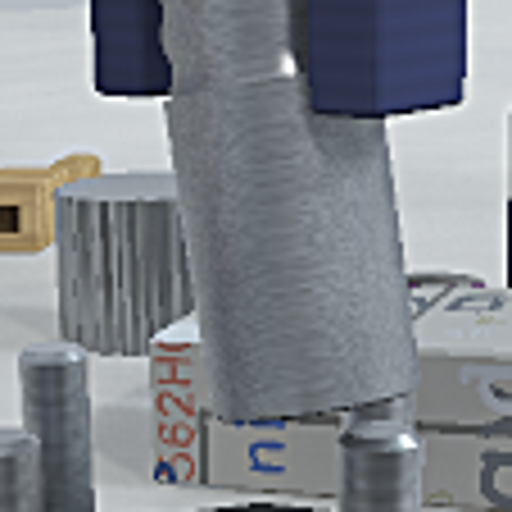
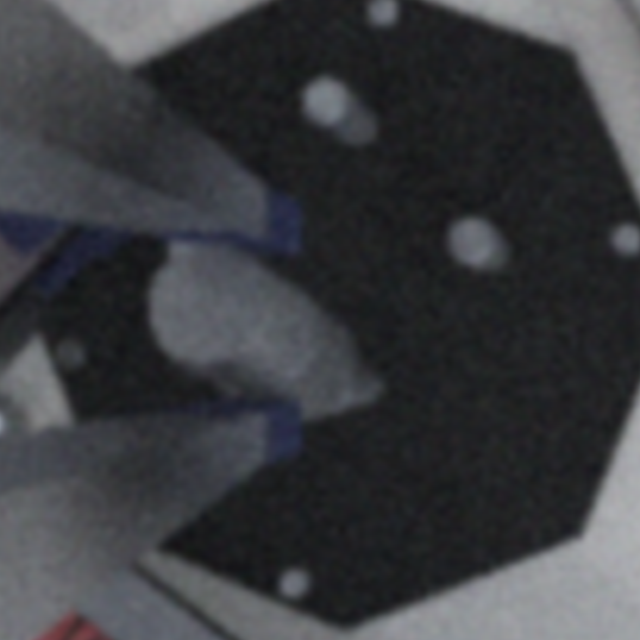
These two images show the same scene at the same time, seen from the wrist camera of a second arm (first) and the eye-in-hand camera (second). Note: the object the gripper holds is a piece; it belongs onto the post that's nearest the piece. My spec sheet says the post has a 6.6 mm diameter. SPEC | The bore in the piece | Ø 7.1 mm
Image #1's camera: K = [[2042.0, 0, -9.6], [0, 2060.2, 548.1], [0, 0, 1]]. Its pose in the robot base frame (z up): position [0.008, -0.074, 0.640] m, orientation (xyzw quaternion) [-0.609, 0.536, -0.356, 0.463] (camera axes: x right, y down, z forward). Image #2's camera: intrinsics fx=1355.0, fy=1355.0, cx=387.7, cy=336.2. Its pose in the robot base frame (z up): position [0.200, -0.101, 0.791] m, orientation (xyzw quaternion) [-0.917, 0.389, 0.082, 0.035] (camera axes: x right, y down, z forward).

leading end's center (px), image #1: (316, 402)
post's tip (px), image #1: (379, 429)
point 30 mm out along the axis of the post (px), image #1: (378, 30)
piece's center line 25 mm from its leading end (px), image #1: (267, 75)
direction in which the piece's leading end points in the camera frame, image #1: [0.17, 0.97, 0.17]
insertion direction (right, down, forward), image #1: [0.06, 0.95, 0.32]
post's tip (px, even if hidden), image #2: (328, 389)
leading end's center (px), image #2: (303, 365)
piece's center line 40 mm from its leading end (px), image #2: (219, 310)
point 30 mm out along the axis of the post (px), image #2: (276, 398)
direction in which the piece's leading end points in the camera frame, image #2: [0.19, 0.18, 0.97]
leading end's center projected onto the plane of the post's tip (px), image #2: (306, 365)
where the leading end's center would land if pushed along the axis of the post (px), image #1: (316, 430)

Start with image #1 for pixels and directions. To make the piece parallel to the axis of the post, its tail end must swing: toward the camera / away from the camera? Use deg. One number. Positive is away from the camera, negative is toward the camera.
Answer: -7

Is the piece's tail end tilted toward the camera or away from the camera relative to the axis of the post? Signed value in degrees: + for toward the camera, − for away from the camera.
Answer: -7

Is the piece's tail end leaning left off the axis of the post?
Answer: yes

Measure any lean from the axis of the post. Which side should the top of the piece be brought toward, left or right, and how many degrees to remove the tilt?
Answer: Right, 8°

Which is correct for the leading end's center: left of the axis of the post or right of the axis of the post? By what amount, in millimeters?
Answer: left, 4.8 mm

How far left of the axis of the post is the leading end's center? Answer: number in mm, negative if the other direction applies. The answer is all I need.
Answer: 4.8

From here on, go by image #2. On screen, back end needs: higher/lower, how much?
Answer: Lower, 11°
